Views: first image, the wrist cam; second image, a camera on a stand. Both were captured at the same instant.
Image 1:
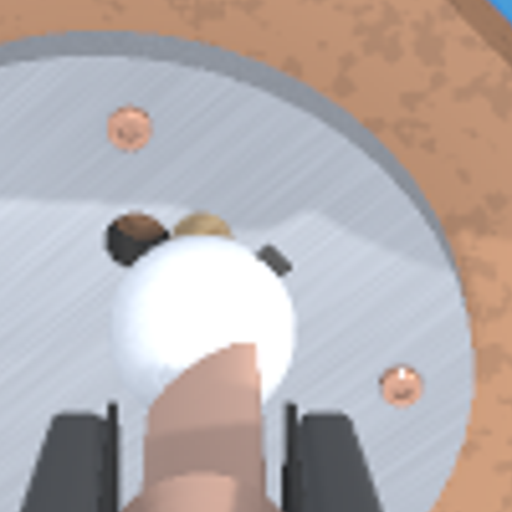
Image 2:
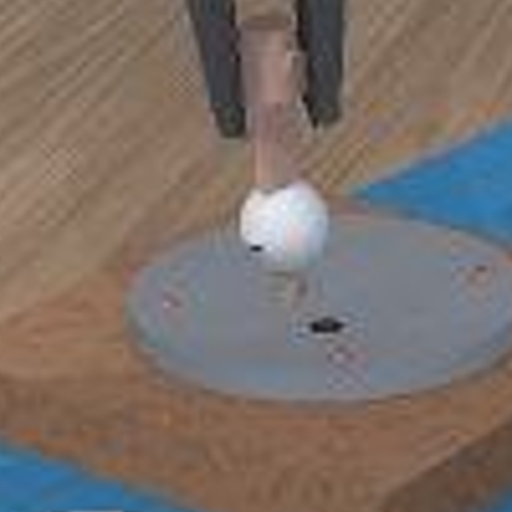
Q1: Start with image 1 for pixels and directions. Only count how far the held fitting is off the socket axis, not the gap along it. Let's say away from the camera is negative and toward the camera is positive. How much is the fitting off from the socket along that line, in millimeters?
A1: +7.8 mm
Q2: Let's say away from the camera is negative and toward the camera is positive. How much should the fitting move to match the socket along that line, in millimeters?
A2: -7.8 mm
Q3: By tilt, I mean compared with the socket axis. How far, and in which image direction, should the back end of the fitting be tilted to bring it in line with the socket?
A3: 3° to the left
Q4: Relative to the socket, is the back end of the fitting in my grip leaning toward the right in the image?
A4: Yes
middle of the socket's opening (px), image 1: (137, 241)
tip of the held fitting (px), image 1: (201, 238)
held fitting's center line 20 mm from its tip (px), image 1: (201, 364)
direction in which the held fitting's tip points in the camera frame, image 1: [0.00, -0.34, 0.94]
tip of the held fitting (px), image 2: (291, 297)
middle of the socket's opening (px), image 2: (325, 326)
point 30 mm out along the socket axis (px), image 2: (322, 179)
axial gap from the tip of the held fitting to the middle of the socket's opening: 9.6 mm
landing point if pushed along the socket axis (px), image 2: (292, 343)
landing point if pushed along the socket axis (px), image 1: (207, 187)
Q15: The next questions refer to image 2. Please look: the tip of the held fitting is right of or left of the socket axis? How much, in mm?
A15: 6.4 mm left
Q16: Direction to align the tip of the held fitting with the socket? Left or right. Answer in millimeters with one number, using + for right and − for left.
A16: 6.4
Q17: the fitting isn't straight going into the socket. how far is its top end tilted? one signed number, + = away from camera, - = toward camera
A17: -2°
